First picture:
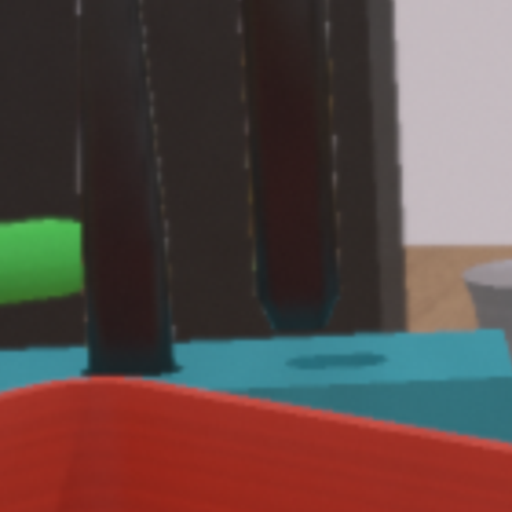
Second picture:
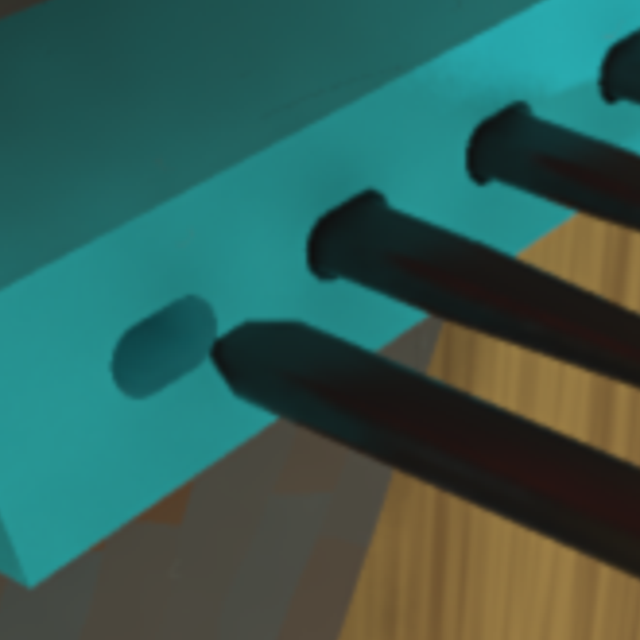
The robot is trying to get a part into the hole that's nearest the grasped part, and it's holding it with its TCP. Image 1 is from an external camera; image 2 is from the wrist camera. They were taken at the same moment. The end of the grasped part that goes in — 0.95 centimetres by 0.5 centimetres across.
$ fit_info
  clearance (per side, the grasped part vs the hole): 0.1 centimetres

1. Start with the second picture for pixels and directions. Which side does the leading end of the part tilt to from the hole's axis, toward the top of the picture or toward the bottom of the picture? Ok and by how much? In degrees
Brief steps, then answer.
Leading end at (235, 344)
30 mm back along its center line: (516, 467)
If it were straight, that would be at (516, 467)
The difference has a component of 0.0 px toward the top of the picture
At about 12.37 px/mm, that's 0.0 / 12.37 = 0.0 mm
Its tail end leans asin(0.0 / 30) = 0° that way
Final answer: 0°
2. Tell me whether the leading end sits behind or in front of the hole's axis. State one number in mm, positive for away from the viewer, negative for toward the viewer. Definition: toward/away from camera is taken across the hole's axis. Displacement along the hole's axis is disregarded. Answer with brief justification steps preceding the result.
The second picture: leading end at (235, 344), hole at (165, 347)
The first picture: leading end at (299, 327), hole at (337, 361)
Let g be the gap along the axis, d the offset away from the second picture's camera, and s the offset downward in the second picture
s ≈ -2.7 mm
In the second picture it looks 4.8 mm out along the axis: 0.73 g + 0.68 d + 0.01 s = 4.8
In the first picture it looks 3.8 mm out along the axis: 0.98 g + 0.15 d + 0.15 s = 3.8
Solving: g = 3.8 mm, d = 3.0 mm
Final answer: 3.0
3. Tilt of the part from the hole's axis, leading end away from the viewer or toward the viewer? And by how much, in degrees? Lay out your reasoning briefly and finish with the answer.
If it were straight, the part would be seen about 49° from end-on
It's seen about 49° from end-on
Its tail end leans 49 - 49 = 0°
Final answer: 0°
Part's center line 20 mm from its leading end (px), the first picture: (290, 148)
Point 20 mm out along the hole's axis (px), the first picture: (328, 182)
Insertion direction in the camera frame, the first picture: [0.02, 0.96, 0.26]
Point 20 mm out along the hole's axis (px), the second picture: (348, 428)
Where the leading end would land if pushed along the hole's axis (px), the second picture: (201, 329)
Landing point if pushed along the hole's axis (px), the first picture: (301, 362)
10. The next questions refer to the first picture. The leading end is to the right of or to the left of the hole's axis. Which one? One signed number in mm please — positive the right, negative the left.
-4.0
